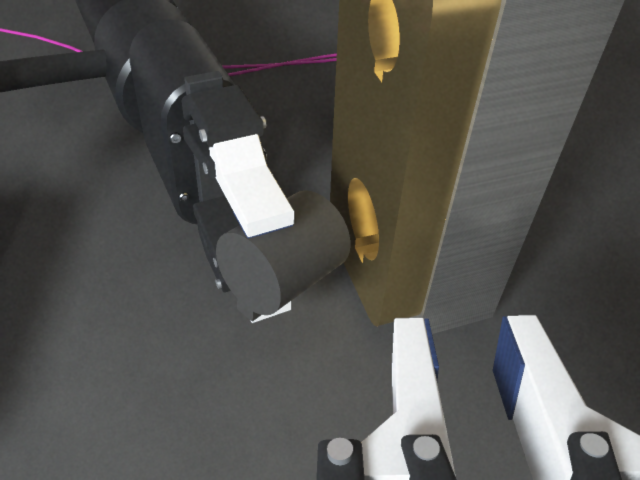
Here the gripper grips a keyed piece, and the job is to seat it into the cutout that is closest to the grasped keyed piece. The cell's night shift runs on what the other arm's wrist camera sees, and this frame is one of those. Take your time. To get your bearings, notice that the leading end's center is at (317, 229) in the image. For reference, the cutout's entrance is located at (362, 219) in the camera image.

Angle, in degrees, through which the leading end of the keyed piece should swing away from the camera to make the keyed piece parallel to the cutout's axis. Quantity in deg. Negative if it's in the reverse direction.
-27

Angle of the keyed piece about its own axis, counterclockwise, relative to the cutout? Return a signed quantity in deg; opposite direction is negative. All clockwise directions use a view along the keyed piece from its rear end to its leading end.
1

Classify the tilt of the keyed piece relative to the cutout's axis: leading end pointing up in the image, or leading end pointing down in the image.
Up
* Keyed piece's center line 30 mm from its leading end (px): (265, 262)
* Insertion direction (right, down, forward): [0.95, -0.22, 0.23]
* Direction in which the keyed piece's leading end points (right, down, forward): [0.66, -0.44, 0.61]
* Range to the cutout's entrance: 24.6 cm
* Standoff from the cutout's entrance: 20.0 mm
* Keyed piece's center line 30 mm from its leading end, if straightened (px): (246, 245)
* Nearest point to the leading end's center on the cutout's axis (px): (317, 229)
